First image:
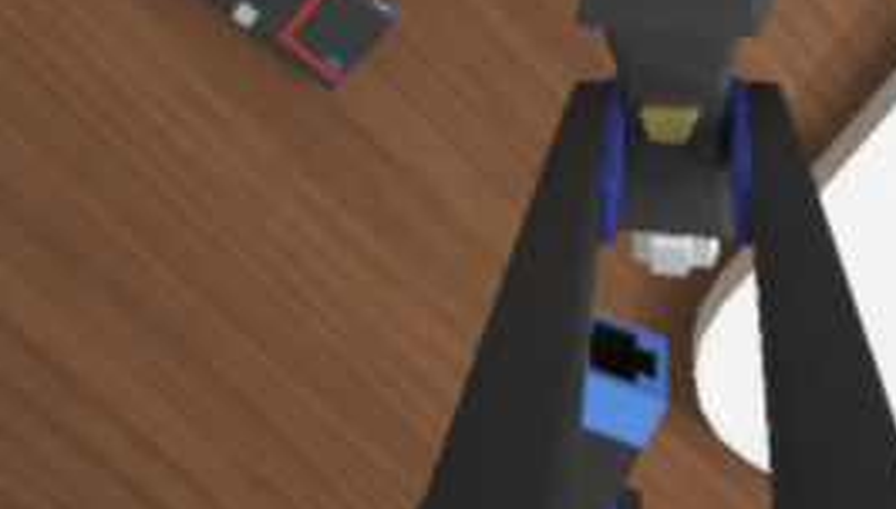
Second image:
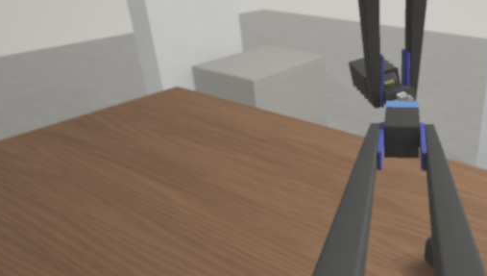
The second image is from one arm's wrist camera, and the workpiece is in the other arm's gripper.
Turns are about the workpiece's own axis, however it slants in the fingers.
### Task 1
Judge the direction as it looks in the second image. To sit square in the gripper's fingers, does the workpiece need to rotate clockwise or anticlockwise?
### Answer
clockwise

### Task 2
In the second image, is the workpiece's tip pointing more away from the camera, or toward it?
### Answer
toward

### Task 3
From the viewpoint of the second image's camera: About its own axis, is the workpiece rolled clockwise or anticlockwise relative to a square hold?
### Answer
anticlockwise

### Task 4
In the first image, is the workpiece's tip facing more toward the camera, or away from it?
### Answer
away
